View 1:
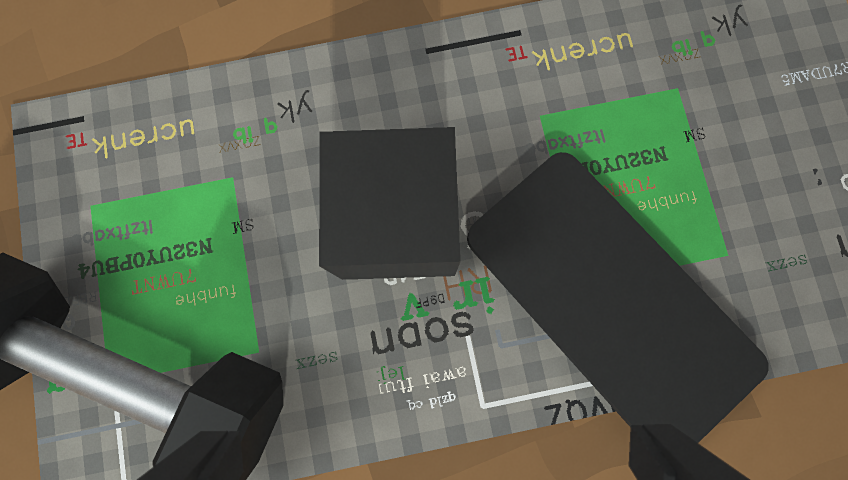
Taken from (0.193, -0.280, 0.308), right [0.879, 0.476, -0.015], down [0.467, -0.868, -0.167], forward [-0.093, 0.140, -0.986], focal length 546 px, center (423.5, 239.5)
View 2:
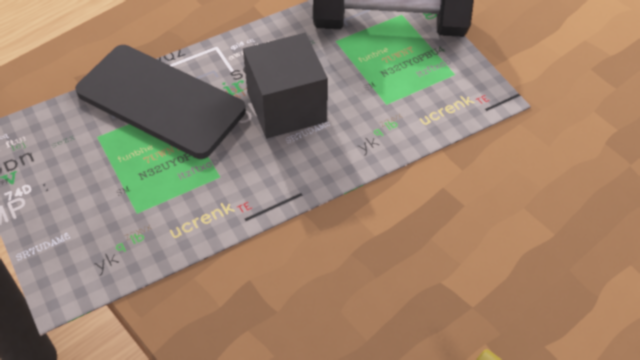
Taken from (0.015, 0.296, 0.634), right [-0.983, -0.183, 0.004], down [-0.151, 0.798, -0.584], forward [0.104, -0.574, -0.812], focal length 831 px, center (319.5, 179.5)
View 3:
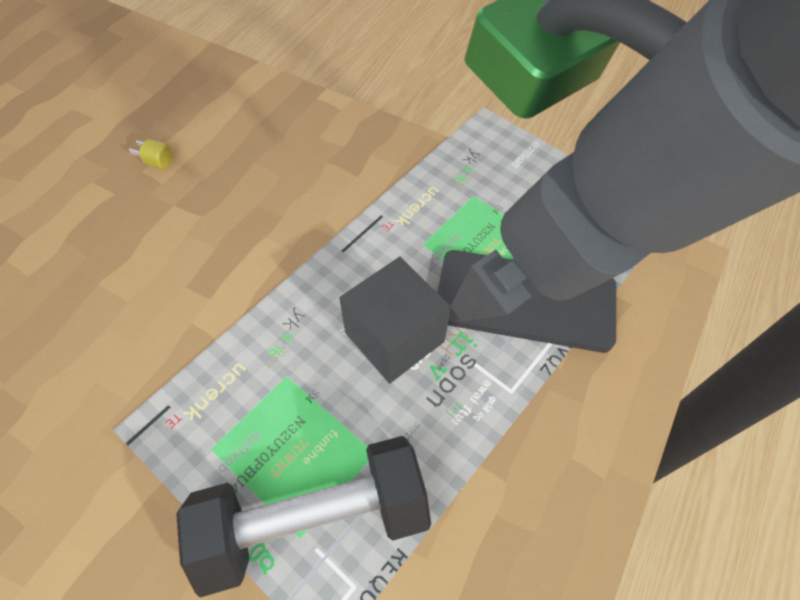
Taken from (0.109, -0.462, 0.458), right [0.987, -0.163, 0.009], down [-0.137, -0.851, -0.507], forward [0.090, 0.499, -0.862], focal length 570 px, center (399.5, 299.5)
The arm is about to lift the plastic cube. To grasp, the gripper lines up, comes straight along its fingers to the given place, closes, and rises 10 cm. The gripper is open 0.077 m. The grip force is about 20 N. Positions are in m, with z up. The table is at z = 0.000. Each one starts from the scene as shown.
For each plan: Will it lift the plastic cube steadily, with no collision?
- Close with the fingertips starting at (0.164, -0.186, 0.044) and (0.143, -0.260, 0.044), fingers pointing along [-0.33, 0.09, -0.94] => No
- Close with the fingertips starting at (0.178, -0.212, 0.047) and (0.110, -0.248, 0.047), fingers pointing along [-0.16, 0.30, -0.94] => Yes
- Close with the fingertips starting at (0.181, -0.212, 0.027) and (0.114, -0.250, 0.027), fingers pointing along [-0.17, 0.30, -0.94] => Yes
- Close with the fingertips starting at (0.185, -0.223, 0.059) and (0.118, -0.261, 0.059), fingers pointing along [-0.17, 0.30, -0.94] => Yes
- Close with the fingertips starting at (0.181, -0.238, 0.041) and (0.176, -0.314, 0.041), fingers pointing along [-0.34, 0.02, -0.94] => No
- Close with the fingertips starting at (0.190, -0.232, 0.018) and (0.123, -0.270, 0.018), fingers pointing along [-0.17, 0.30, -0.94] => Yes
